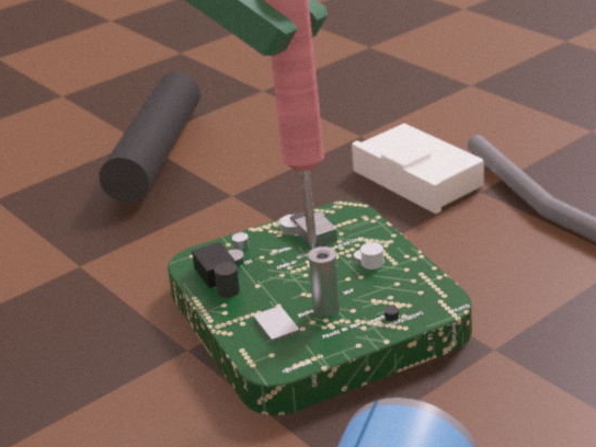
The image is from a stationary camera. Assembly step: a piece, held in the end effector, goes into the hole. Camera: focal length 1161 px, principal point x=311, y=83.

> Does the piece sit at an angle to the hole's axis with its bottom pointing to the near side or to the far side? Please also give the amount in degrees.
near side, 9 deg
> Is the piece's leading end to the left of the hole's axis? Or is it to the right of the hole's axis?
left
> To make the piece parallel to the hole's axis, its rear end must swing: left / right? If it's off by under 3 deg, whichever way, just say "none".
none
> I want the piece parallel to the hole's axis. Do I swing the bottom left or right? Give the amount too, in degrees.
left, 1 deg
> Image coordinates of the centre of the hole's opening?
x=322, y=254
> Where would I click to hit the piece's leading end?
x=313, y=249
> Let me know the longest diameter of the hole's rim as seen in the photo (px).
12 px
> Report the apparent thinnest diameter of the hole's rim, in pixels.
7 px
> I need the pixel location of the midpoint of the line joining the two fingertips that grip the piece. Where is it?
x=301, y=35
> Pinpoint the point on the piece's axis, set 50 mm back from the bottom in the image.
x=290, y=33
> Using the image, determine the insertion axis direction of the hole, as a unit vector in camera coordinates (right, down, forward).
[0.07, 0.91, 0.42]
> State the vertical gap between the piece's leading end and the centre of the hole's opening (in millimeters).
1 mm
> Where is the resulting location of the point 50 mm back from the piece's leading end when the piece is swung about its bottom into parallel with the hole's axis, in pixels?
x=296, y=44
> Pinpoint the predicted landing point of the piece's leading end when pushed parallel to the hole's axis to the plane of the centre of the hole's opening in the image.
x=313, y=252
